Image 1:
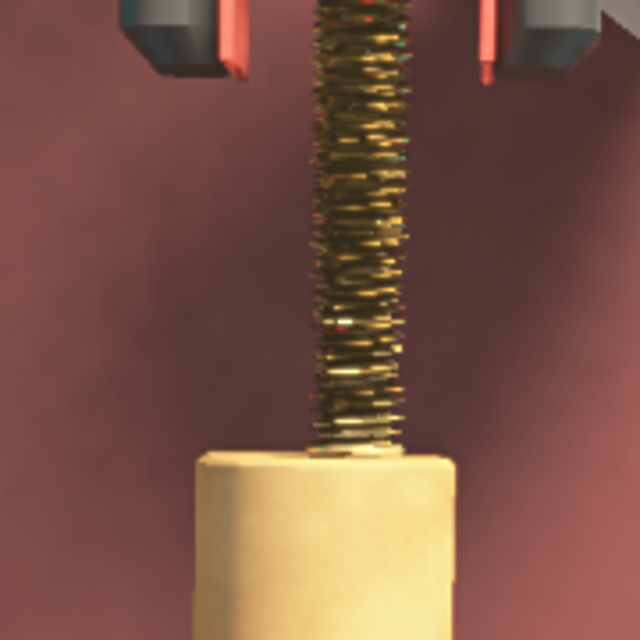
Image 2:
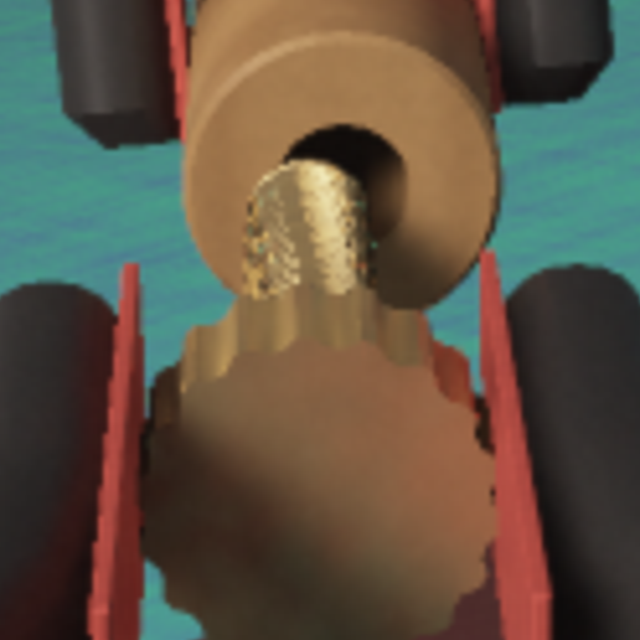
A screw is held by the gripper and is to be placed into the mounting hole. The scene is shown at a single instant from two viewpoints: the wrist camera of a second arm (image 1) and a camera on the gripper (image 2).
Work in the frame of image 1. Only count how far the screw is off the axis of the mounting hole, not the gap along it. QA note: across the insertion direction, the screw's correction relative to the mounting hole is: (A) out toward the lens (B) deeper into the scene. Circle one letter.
A
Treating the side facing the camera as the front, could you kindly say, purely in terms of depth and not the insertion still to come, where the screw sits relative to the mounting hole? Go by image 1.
Behind it
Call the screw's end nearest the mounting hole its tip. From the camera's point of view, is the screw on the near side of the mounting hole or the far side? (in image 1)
The far side.
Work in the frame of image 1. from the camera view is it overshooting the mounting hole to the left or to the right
to the right
